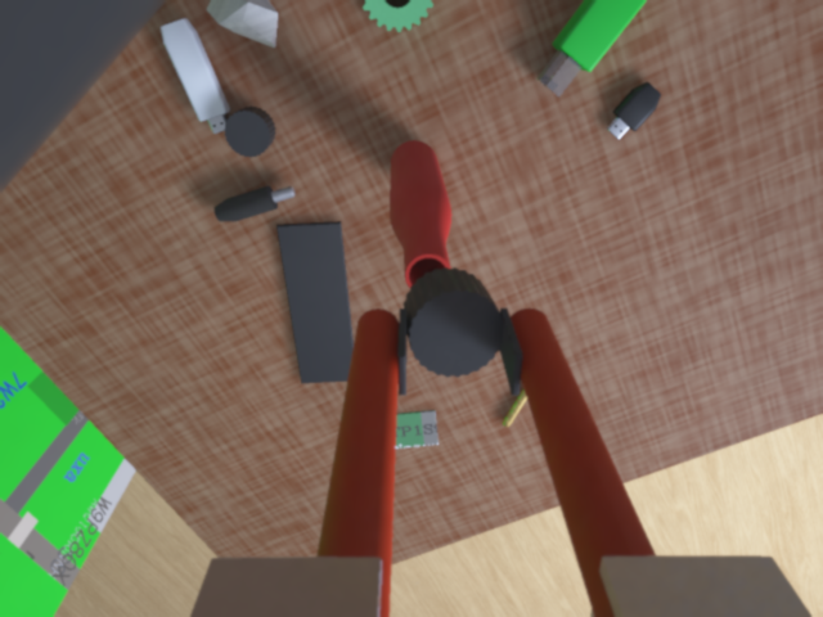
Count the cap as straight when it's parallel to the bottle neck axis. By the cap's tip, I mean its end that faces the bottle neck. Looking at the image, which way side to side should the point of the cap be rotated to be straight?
Right
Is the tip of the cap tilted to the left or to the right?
The tip is tilted to the left.
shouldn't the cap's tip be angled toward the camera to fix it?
yes
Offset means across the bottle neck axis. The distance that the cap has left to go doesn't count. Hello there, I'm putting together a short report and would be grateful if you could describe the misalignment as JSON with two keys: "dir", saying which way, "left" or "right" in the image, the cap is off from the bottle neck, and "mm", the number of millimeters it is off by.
{"dir": "right", "mm": 3}
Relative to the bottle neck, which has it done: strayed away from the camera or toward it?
toward
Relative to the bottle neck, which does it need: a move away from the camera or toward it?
away
